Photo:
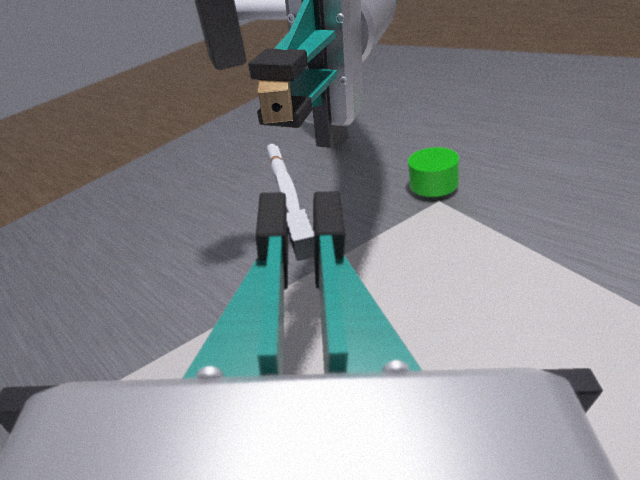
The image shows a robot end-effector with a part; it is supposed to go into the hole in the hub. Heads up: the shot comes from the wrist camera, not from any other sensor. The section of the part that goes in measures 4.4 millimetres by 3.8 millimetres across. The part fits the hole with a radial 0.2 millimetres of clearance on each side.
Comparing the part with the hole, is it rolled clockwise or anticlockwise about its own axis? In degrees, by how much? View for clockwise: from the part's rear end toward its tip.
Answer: anticlockwise, 1°

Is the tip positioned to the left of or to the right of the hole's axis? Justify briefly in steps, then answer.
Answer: Tip at (271, 148), hole at (276, 107)
Gap along the axis ≈ 34.7 mm
Pushed straight in, it lands at (274, 109)
Its miss has a component of 1.7 px to the left
Scale that way ≈ 2.22 px/mm
Offset = 1.7 / 2.22 = 0.8 mm
Final answer: left

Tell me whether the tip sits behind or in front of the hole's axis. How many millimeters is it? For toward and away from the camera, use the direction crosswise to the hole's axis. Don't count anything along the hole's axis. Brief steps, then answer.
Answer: Tip at (271, 148), hole at (276, 107)
Gap along the axis ≈ 34.7 mm
Pushed straight in, it lands at (274, 109)
Its miss has a component of 2.5 px away from the viewer
Scale that way ≈ 2.07 px/mm
Offset = 2.5 / 2.07 = 1.2 mm
Final answer: behind, 1.2 mm

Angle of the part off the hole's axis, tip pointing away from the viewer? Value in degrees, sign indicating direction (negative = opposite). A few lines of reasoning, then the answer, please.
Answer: Tip at (271, 148)
50 mm back along its center line: (296, 223)
If it were straight, that would be at (265, 229)
The difference has a component of 6.0 px toward the viewer
At about 2.49 px/mm, that's 6.0 / 2.49 = 2.4 mm
Its rear end leans asin(2.4 / 50) = 3° that way, so its tip points away from the viewer
Final answer: 3

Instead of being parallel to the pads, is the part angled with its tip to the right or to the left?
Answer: left

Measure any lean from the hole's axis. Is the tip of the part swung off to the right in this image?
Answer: No.

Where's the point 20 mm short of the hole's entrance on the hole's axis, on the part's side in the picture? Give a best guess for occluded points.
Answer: (274, 128)

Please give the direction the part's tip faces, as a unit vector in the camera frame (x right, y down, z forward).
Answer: [-0.23, -0.61, 0.76]
